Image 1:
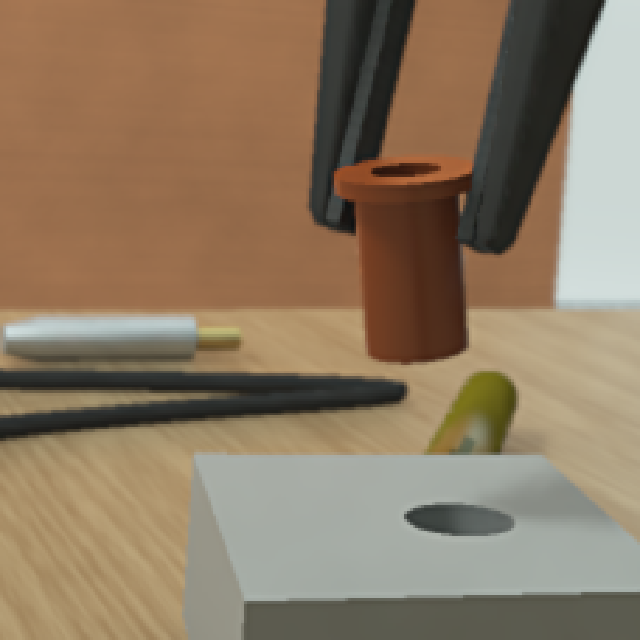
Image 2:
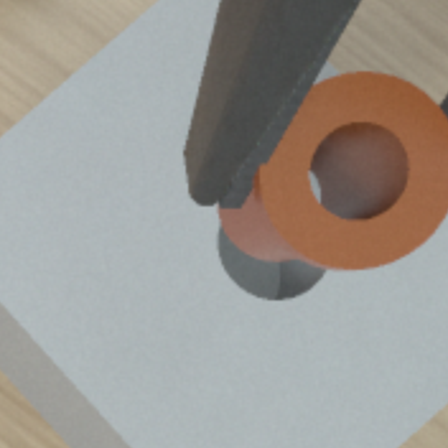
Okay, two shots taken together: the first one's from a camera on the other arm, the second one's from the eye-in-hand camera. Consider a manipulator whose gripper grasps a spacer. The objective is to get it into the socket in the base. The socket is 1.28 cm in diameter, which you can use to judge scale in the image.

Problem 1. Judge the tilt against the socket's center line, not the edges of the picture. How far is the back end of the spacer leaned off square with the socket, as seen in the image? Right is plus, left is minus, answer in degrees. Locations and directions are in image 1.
-8°
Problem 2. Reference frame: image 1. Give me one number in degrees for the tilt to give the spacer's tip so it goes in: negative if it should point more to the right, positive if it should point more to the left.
+8°
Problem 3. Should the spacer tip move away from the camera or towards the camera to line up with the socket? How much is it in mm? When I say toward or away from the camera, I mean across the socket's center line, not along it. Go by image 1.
Towards, 2.5 mm
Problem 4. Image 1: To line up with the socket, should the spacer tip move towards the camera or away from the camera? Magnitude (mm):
Towards, 2.5 mm
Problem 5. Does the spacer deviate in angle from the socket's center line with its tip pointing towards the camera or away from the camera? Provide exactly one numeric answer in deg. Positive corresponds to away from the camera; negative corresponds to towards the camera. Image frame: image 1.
+7
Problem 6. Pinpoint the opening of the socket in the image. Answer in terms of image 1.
[459, 519]
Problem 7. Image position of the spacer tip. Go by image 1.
[417, 347]
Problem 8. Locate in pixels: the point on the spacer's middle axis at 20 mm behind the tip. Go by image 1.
[406, 177]
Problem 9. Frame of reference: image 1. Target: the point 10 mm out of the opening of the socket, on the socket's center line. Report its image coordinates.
[466, 434]
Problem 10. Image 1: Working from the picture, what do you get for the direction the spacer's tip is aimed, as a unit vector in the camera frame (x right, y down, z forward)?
[0.04, 0.97, 0.23]
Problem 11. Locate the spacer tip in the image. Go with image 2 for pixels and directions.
[279, 200]
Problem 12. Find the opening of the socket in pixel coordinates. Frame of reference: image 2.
[275, 243]
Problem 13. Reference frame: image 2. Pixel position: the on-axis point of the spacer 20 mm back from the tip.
[355, 172]
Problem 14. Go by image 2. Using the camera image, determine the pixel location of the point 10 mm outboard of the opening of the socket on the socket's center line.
[311, 219]
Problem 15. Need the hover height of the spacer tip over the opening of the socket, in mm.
19.1 mm
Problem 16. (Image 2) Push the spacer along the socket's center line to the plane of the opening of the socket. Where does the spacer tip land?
[213, 249]
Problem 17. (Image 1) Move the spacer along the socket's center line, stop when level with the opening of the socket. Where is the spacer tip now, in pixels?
[405, 509]
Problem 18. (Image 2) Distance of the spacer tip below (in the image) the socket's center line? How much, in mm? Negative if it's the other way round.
+0.6
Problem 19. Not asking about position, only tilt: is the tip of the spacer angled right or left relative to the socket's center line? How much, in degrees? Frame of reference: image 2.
Right, 4°
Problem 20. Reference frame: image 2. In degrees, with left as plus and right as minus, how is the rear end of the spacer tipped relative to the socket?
+4°
